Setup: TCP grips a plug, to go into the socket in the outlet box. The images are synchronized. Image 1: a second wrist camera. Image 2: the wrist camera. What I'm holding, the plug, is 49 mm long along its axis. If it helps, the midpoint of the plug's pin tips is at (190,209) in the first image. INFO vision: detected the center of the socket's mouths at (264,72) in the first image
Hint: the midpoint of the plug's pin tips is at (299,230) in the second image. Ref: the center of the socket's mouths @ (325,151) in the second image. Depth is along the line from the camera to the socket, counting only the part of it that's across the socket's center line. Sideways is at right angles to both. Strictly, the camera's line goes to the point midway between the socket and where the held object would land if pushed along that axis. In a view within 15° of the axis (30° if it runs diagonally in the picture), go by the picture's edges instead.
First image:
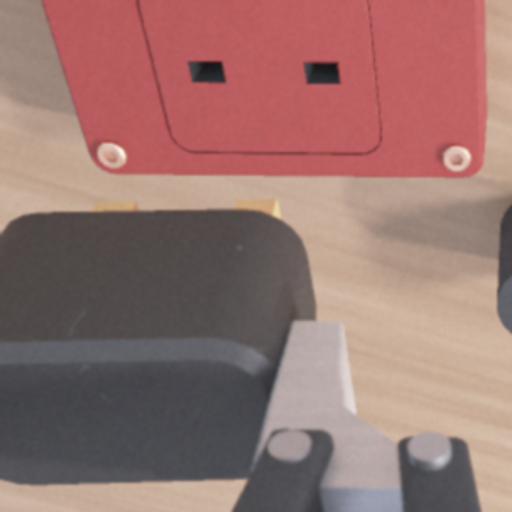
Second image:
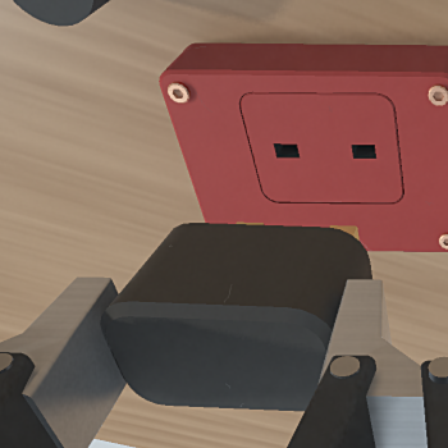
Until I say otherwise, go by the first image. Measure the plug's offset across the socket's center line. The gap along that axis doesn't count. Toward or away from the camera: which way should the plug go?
Toward the camera
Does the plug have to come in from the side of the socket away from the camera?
Yes
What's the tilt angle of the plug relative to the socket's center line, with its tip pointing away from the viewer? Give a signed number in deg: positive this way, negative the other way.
-0.9
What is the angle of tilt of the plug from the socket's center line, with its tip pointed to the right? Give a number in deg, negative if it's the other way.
-3.8
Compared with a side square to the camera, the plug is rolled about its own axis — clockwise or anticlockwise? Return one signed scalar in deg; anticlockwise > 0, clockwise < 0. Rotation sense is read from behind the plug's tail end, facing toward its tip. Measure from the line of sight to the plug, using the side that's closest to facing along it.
27.5
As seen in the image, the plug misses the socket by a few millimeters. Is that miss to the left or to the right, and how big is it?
To the left, 1.3 mm
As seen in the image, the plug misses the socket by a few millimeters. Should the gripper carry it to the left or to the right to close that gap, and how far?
To the right, 1.3 mm
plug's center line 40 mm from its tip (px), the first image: (131,379)
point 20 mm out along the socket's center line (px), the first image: (242,120)
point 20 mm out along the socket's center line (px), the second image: (310,186)
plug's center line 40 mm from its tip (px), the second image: (239,337)
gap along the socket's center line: 45.4 mm
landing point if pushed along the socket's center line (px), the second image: (335,142)
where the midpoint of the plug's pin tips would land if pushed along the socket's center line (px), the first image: (249,86)
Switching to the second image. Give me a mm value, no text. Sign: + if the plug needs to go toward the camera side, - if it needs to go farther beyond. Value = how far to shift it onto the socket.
-4.2
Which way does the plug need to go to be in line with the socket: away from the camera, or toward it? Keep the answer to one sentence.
It needs to go away from the camera.
